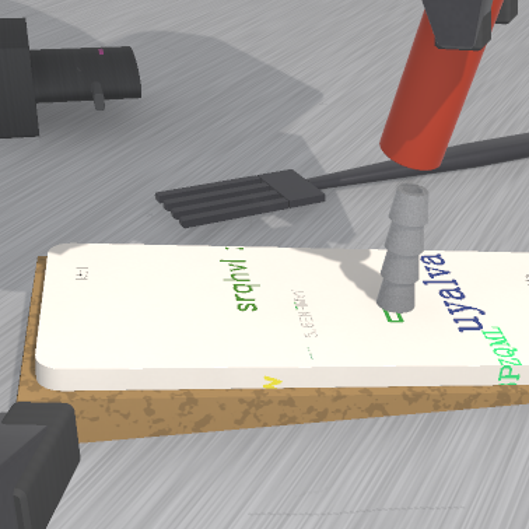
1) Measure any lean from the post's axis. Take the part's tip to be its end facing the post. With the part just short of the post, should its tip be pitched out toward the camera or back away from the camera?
Out toward the camera
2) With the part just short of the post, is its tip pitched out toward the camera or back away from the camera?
Back away from the camera
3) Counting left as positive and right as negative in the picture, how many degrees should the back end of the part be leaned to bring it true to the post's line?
10°
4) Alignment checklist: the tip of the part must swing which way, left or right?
right
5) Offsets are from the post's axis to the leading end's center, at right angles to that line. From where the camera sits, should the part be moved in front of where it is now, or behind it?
in front
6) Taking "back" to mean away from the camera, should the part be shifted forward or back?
forward
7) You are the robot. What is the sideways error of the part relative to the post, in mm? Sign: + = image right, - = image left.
-1.5 mm
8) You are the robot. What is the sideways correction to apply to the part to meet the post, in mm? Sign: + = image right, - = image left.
+1.5 mm
